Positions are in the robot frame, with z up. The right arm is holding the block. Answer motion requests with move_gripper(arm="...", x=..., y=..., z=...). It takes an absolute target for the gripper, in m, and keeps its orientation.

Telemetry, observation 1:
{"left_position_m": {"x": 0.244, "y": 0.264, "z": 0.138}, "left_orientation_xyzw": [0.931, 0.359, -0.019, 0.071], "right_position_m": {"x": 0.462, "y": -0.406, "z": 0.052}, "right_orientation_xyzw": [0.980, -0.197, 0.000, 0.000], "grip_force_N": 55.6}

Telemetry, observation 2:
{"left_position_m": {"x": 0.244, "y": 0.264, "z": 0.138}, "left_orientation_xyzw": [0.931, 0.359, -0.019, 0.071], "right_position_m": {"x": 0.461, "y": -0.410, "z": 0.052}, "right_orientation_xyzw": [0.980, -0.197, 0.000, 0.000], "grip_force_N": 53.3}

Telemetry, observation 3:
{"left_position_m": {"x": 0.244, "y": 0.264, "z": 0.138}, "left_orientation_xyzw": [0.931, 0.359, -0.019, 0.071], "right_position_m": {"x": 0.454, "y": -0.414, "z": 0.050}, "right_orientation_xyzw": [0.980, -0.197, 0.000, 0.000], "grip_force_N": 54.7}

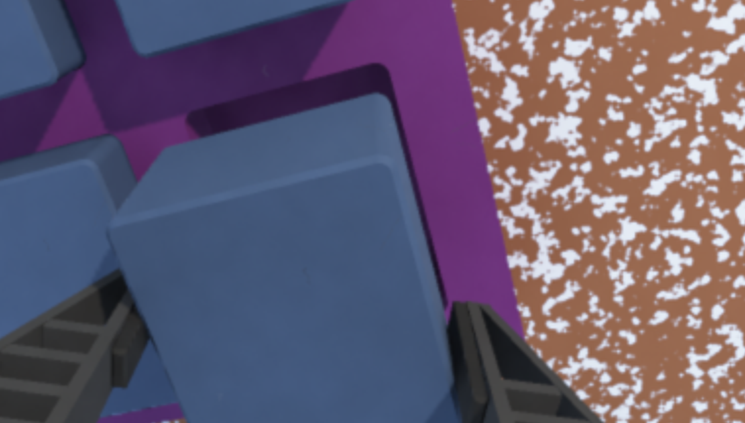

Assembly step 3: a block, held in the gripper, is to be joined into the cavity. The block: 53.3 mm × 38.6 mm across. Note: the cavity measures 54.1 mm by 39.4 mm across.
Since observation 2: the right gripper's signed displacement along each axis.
{"x": -0.007, "y": -0.004, "z": -0.002}
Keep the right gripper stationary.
move_gripper(arm="right", x=0.454, y=-0.414, z=0.050)
